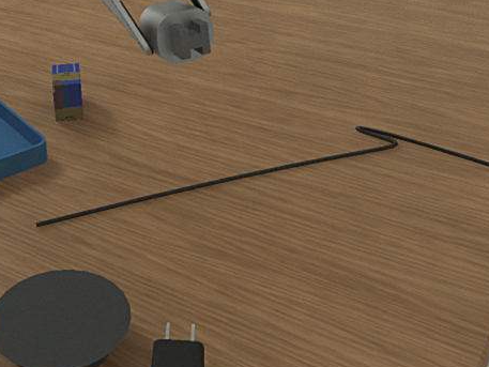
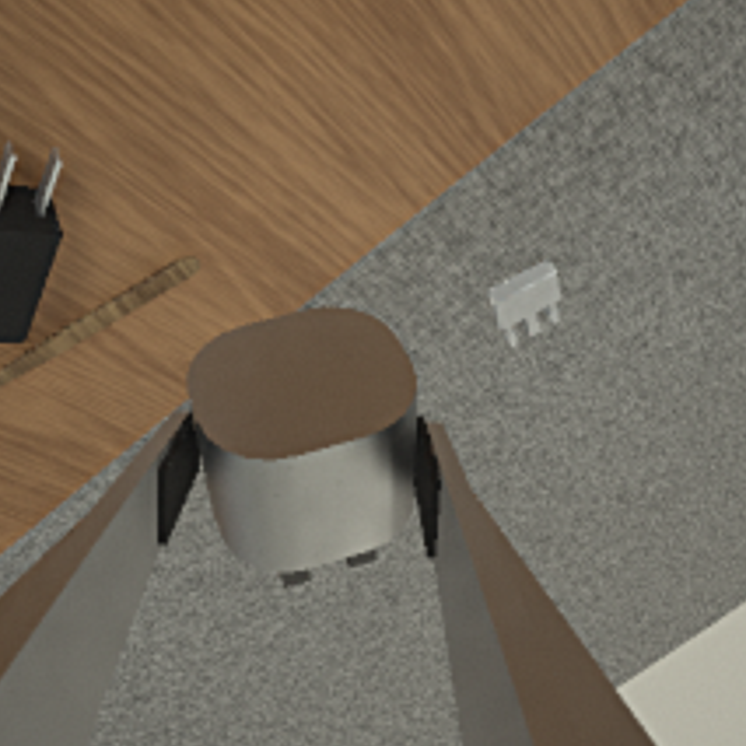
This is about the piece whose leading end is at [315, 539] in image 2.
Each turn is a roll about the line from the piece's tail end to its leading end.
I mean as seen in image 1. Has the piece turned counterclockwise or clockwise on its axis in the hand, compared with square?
Clockwise
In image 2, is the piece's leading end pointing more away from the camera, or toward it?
Away
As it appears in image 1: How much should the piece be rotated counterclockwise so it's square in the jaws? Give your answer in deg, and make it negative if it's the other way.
+21
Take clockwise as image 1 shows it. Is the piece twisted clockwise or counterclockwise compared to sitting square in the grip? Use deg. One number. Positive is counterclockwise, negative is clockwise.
-21
